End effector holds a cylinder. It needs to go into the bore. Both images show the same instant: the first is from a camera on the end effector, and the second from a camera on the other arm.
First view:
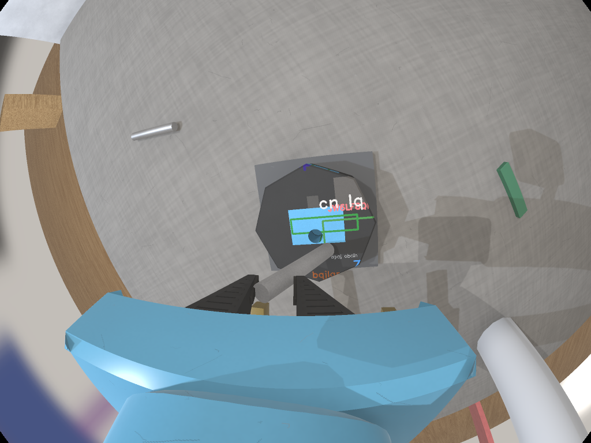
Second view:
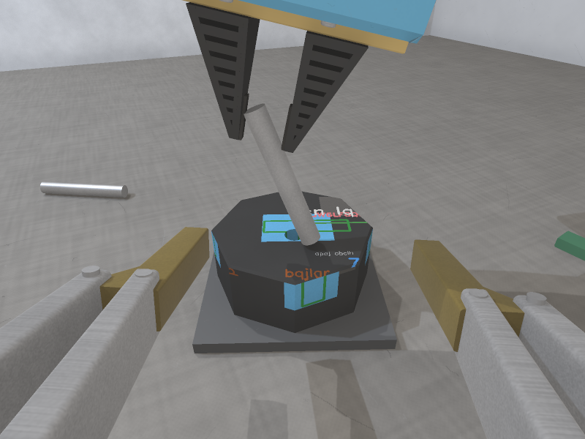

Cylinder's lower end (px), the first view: (327, 249)
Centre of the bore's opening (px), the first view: (315, 236)
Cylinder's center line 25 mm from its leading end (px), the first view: (309, 261)
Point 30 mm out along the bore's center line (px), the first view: (309, 252)
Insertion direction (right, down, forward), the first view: [0.20, -0.25, 0.95]
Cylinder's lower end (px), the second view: (310, 239)
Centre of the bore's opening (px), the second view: (294, 234)
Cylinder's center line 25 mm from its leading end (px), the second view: (292, 197)
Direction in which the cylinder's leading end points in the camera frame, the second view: [0.37, 0.81, 0.45]
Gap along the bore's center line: 3.7 mm
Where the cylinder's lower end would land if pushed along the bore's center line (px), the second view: (310, 245)
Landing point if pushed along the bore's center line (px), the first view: (328, 247)
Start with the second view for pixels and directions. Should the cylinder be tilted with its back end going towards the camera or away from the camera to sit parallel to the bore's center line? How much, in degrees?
4° towards
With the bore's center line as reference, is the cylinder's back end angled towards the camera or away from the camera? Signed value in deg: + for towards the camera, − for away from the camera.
-4
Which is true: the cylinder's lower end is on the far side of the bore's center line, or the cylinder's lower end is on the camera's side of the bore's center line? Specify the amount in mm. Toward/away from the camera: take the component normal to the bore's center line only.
8.7 mm to the camera's side
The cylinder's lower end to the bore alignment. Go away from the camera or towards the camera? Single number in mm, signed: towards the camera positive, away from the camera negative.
-8.7
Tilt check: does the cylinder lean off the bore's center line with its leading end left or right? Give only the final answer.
Right
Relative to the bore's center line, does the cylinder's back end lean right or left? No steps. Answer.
Left
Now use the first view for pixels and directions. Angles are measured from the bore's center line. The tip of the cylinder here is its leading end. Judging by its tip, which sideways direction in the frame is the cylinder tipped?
Right
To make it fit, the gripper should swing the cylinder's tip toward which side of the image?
Left
